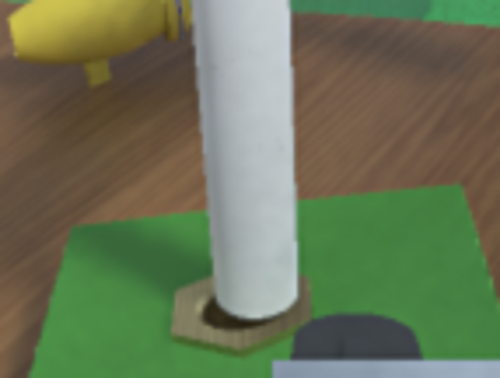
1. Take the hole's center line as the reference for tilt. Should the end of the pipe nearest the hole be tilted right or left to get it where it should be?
right

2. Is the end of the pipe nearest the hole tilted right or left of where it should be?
left

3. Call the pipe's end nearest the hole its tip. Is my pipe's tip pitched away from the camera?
Yes.

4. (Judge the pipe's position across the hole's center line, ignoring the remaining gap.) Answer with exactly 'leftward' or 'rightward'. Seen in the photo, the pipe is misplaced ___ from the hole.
rightward
